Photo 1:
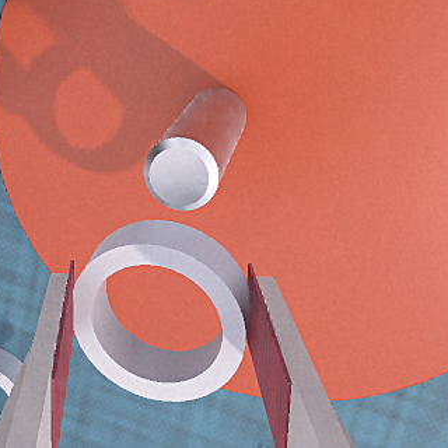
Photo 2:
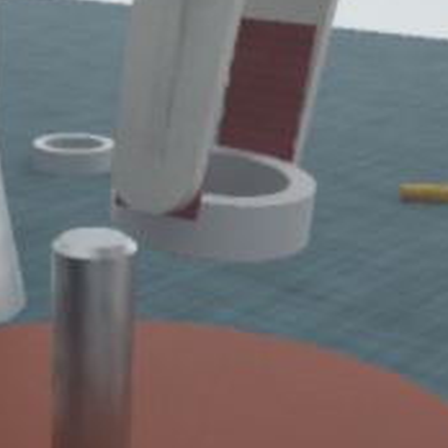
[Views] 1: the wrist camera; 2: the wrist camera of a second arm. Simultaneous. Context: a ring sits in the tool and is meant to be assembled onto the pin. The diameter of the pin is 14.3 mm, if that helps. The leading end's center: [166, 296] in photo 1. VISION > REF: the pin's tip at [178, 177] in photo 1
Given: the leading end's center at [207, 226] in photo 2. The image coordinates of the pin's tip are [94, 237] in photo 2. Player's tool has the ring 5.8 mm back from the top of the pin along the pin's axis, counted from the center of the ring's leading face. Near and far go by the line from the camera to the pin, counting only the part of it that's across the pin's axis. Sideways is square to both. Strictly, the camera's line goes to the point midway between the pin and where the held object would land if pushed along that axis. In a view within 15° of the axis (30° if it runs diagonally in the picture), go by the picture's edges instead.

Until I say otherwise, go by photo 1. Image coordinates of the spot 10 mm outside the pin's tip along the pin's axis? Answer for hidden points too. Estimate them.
[167, 195]

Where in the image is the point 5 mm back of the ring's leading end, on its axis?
[160, 311]

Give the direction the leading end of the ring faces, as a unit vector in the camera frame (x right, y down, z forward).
[0.27, -0.28, 0.92]

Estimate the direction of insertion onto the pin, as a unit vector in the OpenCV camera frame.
[0.27, -0.19, 0.94]

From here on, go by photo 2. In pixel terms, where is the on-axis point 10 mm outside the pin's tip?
[95, 180]

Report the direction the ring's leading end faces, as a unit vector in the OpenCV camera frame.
[-0.09, 0.94, 0.33]

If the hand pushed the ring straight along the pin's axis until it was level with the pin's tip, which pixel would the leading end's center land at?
[206, 260]

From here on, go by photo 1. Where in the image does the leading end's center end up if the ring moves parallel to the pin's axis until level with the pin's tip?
[173, 281]

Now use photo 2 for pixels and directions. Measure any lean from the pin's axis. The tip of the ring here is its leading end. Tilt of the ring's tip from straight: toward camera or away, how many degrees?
Away, 3°

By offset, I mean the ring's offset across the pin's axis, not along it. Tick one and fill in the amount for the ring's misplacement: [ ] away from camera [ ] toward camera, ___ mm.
Toward camera, 10.5 mm
